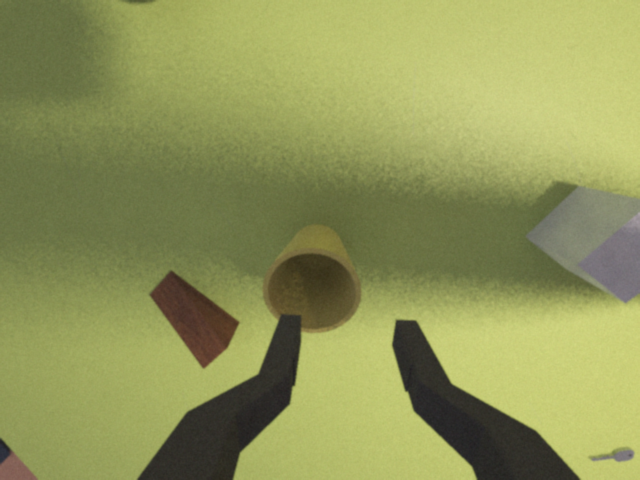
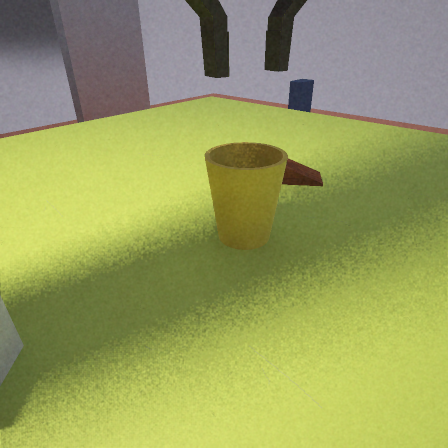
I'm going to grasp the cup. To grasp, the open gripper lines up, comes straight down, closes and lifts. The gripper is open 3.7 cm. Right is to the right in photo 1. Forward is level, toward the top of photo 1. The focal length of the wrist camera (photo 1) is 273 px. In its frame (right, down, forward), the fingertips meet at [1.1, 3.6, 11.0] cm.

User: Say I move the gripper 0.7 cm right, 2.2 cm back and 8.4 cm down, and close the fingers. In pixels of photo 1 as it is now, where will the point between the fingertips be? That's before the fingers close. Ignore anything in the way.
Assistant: [349, 276]

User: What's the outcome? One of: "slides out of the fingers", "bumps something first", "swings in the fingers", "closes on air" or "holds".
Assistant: holds
